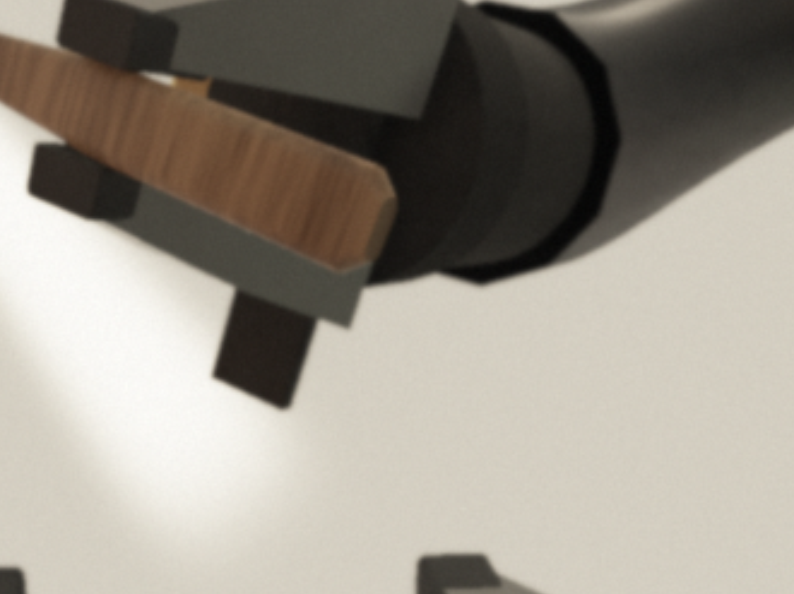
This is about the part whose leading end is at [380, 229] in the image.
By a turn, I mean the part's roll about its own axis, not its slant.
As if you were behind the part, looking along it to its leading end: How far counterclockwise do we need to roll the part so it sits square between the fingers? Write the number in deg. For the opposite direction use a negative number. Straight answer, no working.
-6
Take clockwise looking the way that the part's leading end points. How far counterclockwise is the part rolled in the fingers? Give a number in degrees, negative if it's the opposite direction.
6
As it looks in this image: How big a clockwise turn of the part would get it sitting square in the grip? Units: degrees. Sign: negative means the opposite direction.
-6
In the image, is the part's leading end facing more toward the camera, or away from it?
toward
